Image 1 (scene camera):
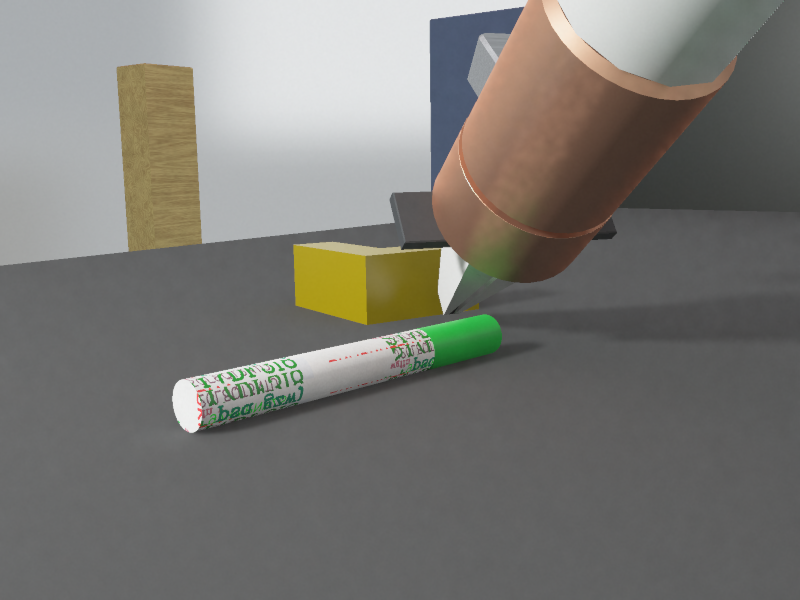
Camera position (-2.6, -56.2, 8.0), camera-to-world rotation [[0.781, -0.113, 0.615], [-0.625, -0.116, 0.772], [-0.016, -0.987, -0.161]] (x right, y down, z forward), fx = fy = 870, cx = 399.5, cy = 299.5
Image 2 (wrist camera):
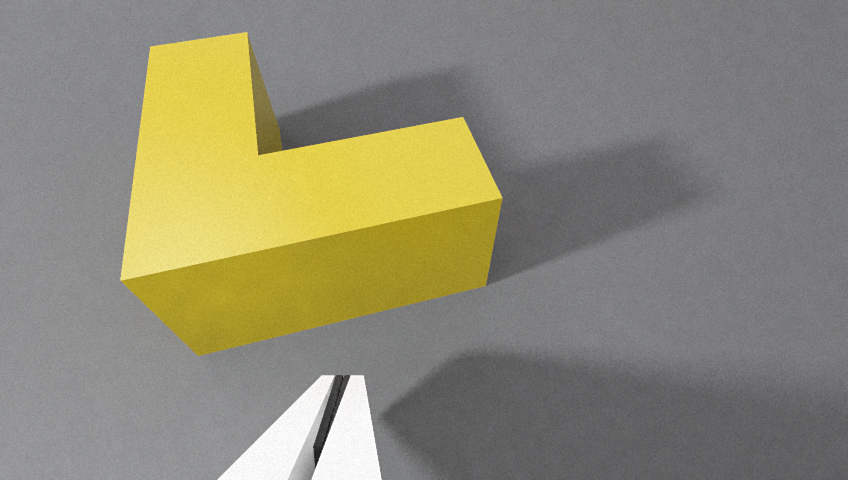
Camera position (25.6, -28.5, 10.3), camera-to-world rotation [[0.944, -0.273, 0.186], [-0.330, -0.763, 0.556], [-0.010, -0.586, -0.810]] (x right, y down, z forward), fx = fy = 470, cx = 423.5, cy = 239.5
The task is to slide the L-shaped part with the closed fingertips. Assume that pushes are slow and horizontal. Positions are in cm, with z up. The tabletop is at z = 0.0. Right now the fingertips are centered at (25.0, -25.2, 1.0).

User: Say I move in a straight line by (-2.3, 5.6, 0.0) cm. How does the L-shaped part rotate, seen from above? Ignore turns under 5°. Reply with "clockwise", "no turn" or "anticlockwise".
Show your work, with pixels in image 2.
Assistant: The push goes from (345, 400) to (204, 221).
In image 2, it goes mostly up.
The center of mass is at (281, 197). Projected to the push's height, it's at (288, 215).
The push's line passes left of the center of mass.
Pushing up, left of the center of mass, turns it clockwise.
Answer: clockwise

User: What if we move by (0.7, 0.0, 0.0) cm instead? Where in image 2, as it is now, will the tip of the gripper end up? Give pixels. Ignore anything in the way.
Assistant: (379, 388)

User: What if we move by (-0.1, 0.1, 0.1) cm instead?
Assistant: (337, 397)
